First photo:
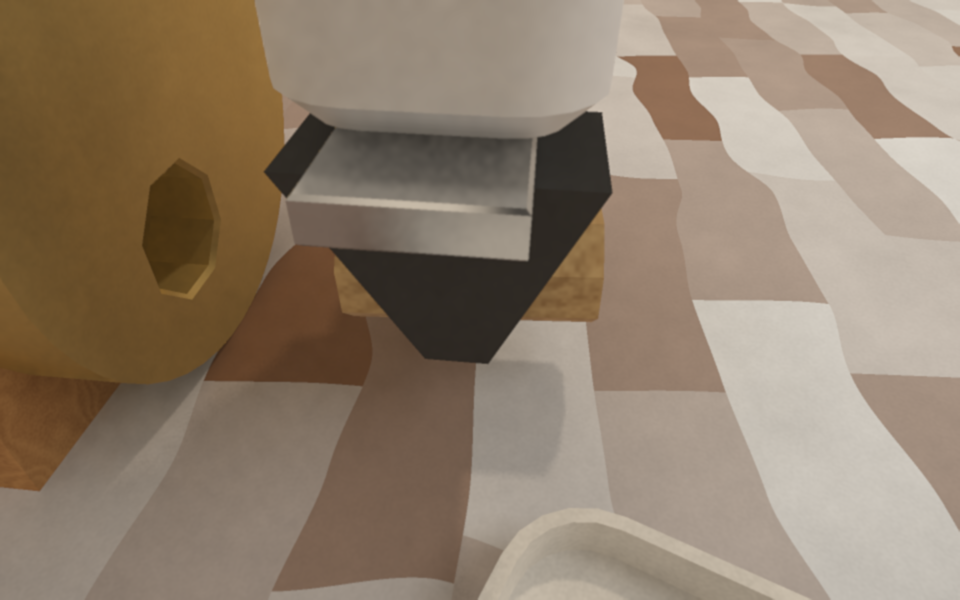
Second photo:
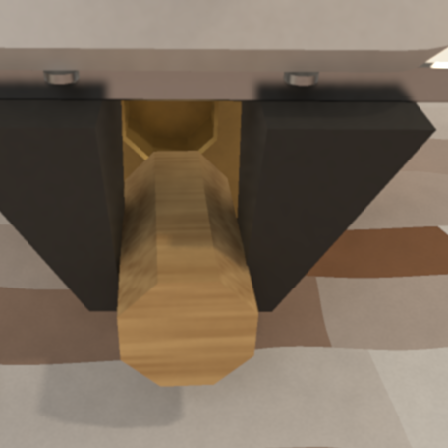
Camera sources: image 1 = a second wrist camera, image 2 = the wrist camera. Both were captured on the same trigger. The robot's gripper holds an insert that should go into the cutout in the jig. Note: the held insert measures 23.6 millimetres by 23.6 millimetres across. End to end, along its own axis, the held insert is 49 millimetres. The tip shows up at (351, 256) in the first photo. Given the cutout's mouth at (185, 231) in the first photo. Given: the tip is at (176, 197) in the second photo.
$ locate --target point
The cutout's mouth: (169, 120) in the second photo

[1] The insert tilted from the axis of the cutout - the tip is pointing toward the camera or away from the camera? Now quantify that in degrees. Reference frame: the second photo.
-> away, 1°
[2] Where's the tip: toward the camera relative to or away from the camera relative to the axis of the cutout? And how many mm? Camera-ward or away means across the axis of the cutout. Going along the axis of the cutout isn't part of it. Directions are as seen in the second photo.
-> away, 5 mm
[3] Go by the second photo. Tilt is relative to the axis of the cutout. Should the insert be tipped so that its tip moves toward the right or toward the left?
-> Its tip should move toward the right.
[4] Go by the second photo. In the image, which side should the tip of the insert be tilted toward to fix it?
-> Right
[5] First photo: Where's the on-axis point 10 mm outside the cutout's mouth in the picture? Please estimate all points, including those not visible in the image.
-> (234, 234)
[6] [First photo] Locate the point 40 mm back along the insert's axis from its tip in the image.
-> (549, 260)
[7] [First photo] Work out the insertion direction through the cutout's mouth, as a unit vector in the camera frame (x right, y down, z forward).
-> [-0.99, -0.07, 0.08]
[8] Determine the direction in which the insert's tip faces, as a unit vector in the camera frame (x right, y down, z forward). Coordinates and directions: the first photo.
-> [-1.00, -0.02, 0.06]
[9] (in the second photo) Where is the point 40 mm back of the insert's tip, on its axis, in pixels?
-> (185, 304)
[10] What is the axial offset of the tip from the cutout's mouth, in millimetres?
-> 33 mm
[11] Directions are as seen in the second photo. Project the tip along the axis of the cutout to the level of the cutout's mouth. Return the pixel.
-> (177, 138)
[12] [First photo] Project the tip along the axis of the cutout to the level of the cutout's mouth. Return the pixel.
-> (197, 245)
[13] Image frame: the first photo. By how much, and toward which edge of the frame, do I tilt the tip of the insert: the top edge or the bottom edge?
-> 3° toward the top edge
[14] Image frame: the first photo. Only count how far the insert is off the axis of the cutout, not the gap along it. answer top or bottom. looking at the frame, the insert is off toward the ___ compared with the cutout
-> bottom
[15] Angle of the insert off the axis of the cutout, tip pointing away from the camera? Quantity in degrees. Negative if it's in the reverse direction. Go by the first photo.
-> -1
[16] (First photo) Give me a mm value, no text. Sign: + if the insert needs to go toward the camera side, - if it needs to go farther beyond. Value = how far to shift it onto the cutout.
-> 5
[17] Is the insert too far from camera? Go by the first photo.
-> Yes
